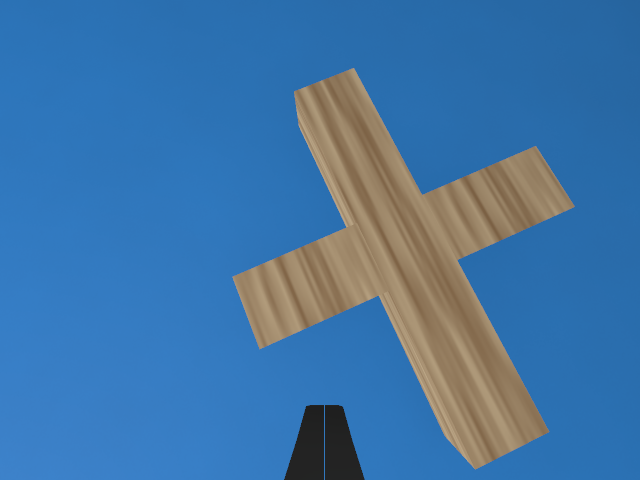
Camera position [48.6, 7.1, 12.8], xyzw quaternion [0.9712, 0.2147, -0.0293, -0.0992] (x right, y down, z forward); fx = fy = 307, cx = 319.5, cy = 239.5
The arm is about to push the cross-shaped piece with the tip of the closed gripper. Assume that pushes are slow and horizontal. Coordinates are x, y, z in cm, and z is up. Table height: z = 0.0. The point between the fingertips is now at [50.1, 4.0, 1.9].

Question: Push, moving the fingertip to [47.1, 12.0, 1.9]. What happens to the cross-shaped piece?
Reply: It slides, and turns clockwise by about 45° (seen from above).

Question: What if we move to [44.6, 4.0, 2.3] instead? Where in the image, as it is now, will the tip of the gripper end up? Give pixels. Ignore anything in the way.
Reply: [173, 339]
